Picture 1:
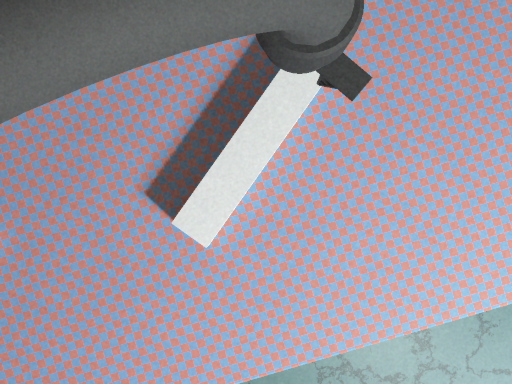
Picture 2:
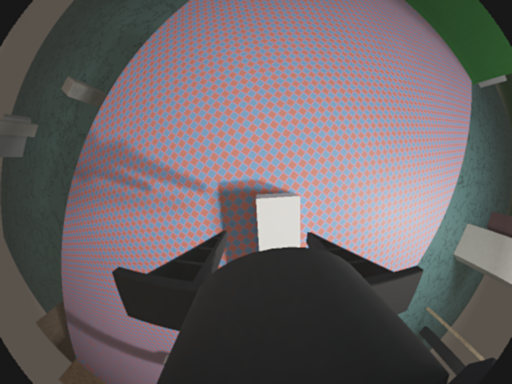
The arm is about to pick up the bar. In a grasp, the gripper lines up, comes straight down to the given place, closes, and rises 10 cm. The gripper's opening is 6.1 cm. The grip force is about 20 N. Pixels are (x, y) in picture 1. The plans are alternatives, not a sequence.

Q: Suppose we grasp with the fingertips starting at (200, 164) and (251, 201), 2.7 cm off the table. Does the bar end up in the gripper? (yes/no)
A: yes

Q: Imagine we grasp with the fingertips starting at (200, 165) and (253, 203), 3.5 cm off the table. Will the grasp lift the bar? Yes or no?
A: No

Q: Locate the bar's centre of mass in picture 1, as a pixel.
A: (253, 145)
